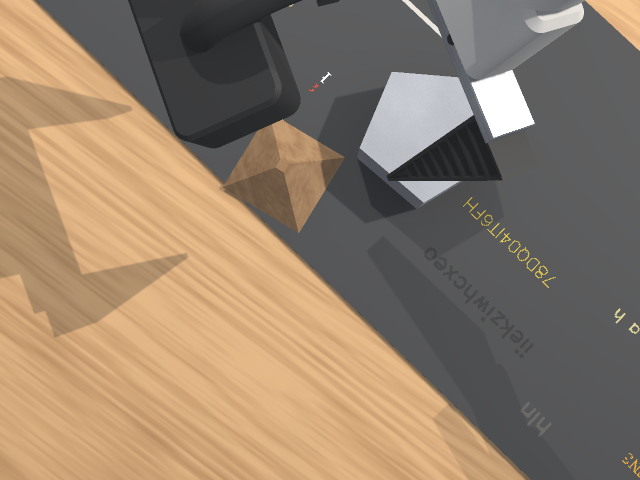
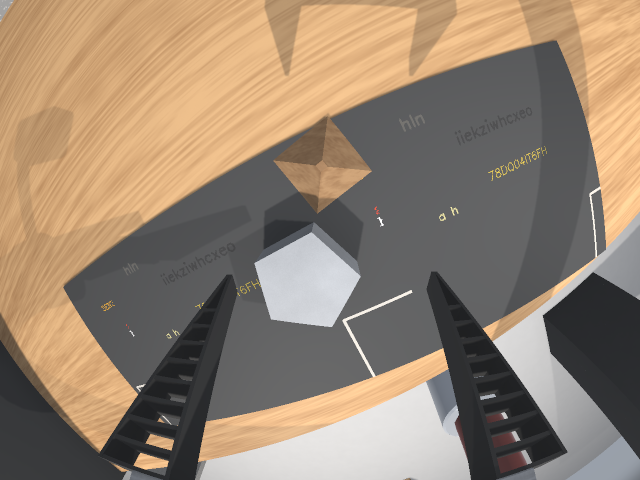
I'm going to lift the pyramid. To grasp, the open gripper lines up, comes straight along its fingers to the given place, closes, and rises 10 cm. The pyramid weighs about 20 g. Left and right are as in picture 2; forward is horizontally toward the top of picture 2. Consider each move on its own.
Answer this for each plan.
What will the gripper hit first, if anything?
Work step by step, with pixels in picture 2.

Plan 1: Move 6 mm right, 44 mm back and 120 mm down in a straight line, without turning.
Path of the gripper's tip: (331, 283) to (337, 272)
Height above the table: 121 mm to 1 mm
After 91 mm, a finger hits the pentagonal plastic block at (275, 280).
Answer: The pentagonal plastic block

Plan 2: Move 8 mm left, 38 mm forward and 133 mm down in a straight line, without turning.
Path of the gripper's tip: (331, 283) to (322, 177)
Height above the table: 121 mm to -13 mm
After 124 mm, a finger hits the table at (378, 189).
Answer: The table

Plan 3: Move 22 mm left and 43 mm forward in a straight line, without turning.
Path of the gripper's tip: (331, 283) to (280, 189)
Height above the table: 121 mm to 121 mm
Nothing is in the way.
Answer: Nothing

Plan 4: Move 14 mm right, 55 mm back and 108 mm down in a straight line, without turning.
Path of the gripper's tip: (331, 283) to (346, 289)
Height above the table: 121 mm to 13 mm
After 97 mm, a finger hits the pentagonal plastic block at (285, 294).
Answer: The pentagonal plastic block
